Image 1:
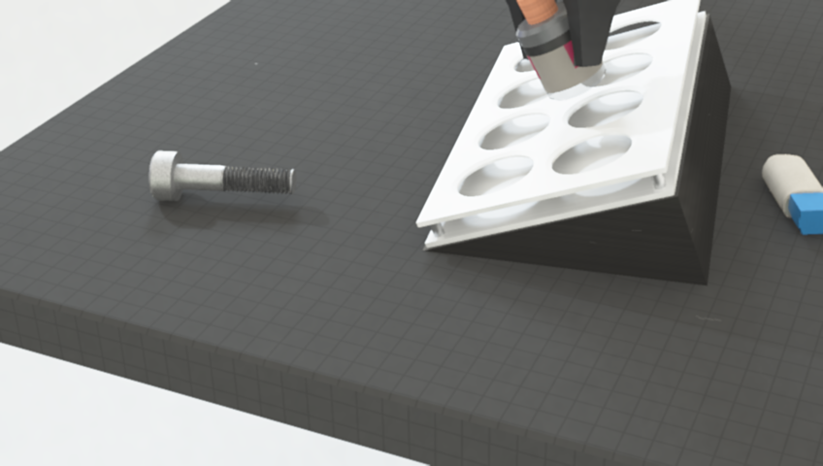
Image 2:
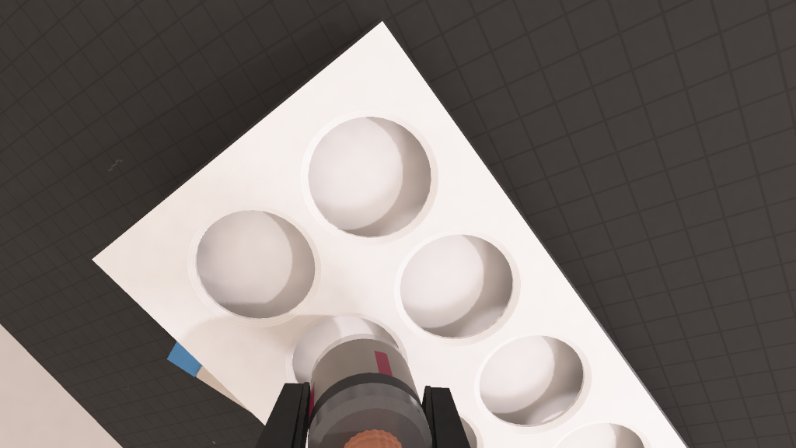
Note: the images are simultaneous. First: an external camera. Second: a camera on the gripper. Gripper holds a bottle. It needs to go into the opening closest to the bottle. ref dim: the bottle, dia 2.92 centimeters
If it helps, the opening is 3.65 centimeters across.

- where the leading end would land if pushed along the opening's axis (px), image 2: [361, 351]
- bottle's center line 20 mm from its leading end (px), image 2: [365, 415]
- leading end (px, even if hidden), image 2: [360, 375]
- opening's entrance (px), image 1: [604, 106]
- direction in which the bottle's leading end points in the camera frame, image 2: [-0.15, -0.21, 0.97]
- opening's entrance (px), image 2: [347, 367]
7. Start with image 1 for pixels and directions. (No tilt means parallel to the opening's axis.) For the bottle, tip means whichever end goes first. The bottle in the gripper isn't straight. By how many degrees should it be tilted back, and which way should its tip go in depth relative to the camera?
2°, tip away from the camera
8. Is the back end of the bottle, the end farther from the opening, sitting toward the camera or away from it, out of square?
Away from it
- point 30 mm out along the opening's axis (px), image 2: [341, 430]
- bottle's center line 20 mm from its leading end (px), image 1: [559, 48]
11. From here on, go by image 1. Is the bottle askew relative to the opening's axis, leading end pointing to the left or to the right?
right
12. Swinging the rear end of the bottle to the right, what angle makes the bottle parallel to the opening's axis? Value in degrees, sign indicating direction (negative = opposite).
7
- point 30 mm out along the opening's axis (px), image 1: [583, 47]
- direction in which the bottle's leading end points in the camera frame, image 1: [0.48, 0.81, 0.35]
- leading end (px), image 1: [579, 85]
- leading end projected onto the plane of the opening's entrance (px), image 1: [588, 112]
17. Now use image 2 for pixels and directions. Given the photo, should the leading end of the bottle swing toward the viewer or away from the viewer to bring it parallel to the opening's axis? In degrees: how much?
5° toward
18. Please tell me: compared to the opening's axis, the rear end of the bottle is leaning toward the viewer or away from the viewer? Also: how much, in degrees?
5° toward
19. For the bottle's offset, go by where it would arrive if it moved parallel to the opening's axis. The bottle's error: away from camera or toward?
Toward the camera.
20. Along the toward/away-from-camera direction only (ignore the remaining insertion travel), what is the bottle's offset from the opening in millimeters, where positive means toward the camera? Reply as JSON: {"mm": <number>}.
{"mm": 6}
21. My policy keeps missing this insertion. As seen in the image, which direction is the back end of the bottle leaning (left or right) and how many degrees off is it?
Right, 5 degrees
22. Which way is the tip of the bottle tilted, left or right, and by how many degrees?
Left, 5 degrees
